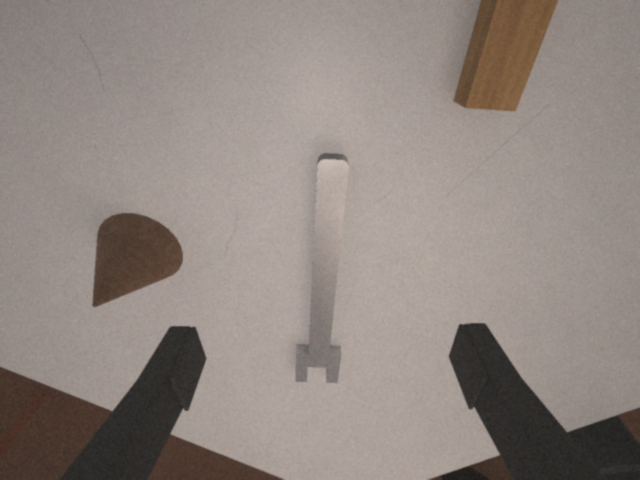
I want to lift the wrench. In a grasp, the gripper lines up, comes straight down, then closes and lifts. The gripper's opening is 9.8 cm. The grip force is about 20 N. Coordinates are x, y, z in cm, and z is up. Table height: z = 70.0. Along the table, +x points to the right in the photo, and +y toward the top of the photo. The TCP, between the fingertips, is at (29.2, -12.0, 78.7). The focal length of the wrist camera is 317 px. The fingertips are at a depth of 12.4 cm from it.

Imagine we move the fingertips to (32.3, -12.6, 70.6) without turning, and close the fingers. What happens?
It's held firmly, and lifts cleanly.
